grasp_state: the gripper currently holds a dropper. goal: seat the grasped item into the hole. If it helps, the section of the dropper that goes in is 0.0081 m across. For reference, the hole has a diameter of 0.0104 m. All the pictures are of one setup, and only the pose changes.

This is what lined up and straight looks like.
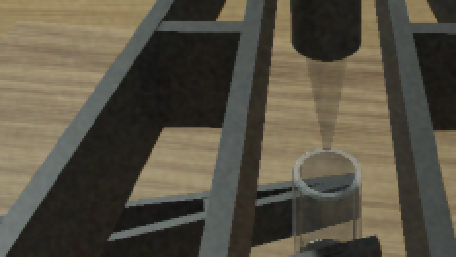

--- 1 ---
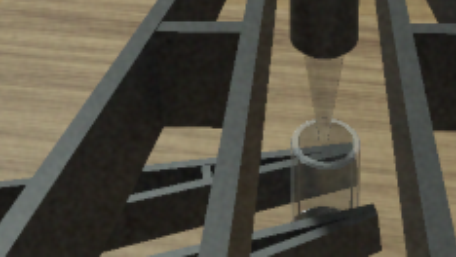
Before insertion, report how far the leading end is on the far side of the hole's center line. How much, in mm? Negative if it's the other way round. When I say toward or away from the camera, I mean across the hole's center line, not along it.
0.2
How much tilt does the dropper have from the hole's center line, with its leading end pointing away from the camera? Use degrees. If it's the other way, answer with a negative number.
0
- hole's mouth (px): (325, 141)

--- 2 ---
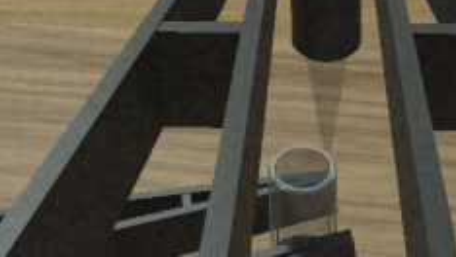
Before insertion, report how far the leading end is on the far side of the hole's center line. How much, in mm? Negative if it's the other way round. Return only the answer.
-2.6
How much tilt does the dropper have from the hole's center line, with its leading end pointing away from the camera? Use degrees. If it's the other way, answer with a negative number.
0
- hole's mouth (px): (302, 166)
